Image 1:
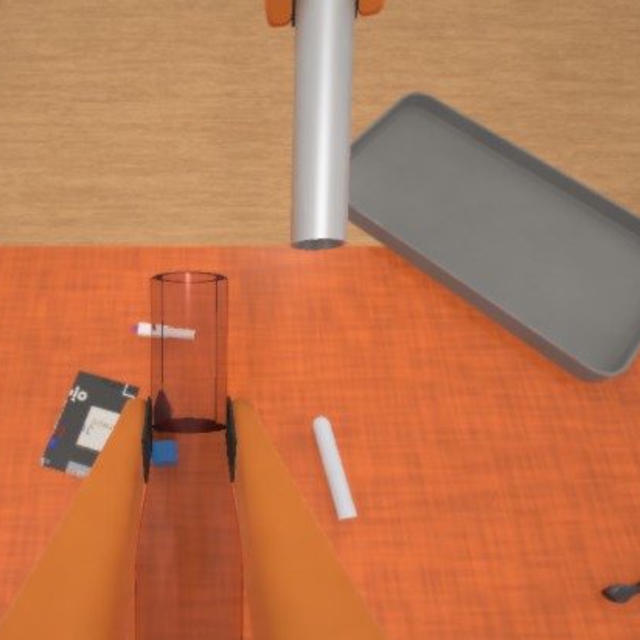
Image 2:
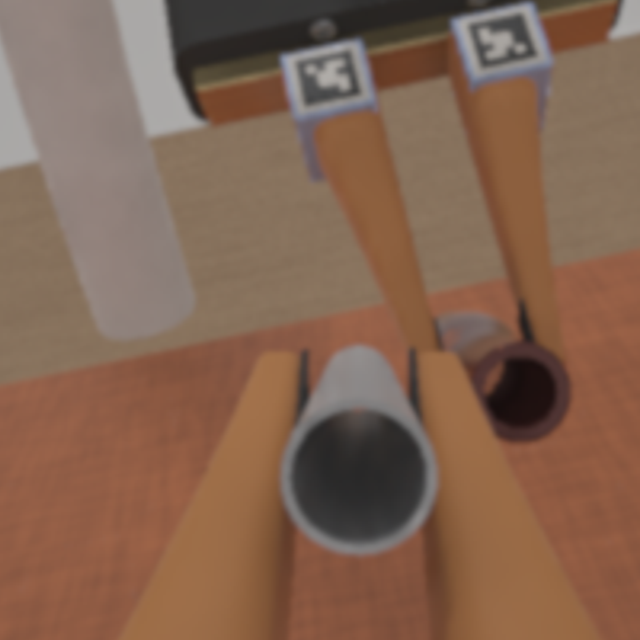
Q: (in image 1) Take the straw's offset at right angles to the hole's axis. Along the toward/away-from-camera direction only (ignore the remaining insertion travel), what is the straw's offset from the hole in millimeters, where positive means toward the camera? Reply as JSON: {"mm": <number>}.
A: {"mm": 4.4}

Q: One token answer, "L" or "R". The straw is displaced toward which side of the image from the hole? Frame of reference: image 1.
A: R

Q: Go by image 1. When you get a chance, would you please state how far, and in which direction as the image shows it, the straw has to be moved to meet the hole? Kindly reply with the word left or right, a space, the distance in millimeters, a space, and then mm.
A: left 25.2 mm
